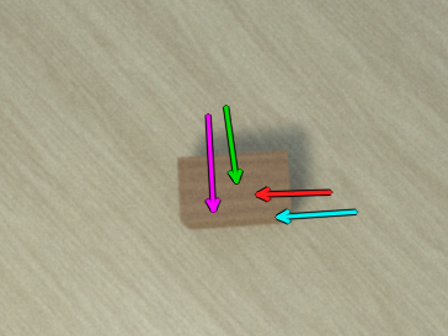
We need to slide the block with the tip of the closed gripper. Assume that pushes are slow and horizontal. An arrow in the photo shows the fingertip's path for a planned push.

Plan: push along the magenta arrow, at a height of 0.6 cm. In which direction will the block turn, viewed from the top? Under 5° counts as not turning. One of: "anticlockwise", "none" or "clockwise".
anticlockwise
